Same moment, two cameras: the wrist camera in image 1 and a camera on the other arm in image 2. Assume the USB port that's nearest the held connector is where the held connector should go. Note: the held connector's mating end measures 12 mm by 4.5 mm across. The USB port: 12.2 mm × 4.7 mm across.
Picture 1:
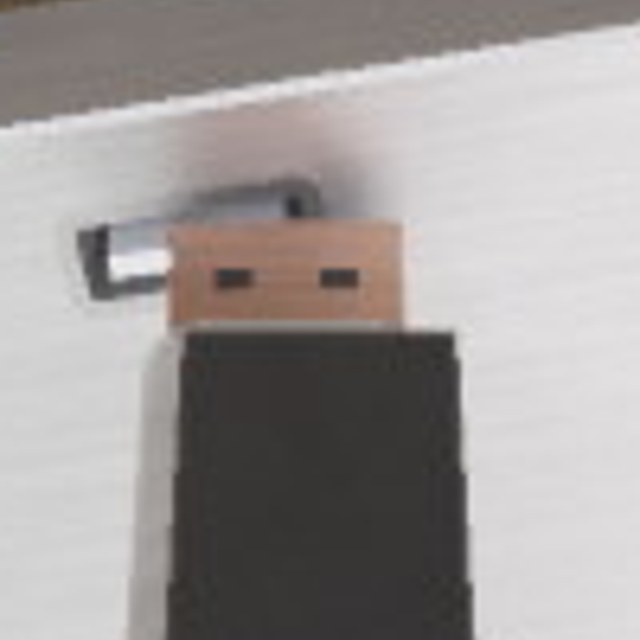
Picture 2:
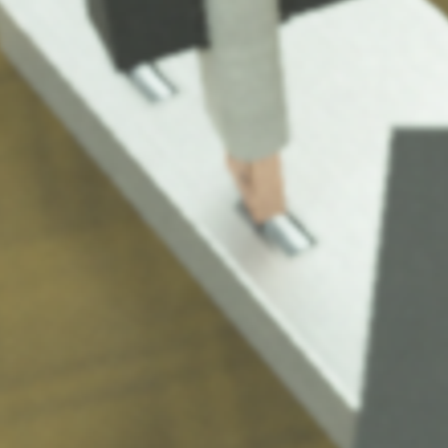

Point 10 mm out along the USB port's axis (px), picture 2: (273, 171)
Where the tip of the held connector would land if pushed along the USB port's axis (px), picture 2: (258, 203)
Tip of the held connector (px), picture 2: (256, 190)
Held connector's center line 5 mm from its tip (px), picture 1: (286, 309)
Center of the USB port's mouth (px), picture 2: (279, 224)
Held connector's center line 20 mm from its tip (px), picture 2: (242, 80)
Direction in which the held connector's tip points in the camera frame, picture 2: [-0.01, 0.74, 0.67]
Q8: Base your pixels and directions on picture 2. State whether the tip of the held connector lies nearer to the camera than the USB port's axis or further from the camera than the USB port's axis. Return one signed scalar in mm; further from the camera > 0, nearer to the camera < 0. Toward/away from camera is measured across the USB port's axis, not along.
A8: 4.4
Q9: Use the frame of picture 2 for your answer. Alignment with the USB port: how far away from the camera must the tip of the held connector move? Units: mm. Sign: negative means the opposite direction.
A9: -4.4
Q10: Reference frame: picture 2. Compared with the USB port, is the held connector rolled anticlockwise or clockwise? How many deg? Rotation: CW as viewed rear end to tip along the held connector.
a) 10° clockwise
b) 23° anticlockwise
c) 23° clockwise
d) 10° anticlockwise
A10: a
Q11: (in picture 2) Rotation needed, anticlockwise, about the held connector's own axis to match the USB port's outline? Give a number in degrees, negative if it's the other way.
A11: 10
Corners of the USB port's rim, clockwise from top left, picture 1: (72, 229), (299, 193), (315, 267), (91, 302)
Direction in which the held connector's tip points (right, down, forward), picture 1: [-0.01, -0.59, 0.81]
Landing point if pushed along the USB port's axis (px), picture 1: (287, 230)
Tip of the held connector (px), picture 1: (287, 256)
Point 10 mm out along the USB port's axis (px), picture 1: (190, 354)
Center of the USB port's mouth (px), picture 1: (194, 248)
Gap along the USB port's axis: 2.6 mm
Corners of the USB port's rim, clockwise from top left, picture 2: (240, 205), (270, 190), (319, 243), (289, 259)
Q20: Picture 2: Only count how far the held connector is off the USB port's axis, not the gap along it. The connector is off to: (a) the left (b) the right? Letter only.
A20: a
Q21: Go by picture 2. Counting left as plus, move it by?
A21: -2.5 mm
